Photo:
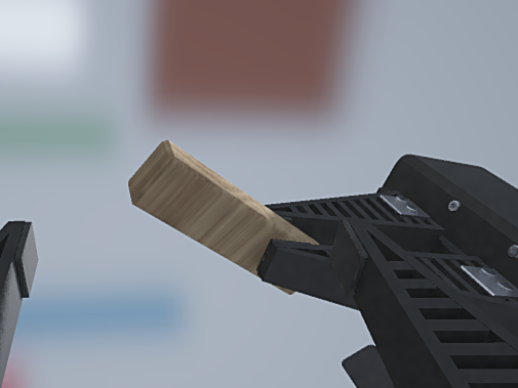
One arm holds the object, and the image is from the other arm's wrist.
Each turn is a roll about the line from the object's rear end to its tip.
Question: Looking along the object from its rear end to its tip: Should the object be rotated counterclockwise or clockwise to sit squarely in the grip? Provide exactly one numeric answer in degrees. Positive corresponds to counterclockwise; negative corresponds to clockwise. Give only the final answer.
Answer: -5
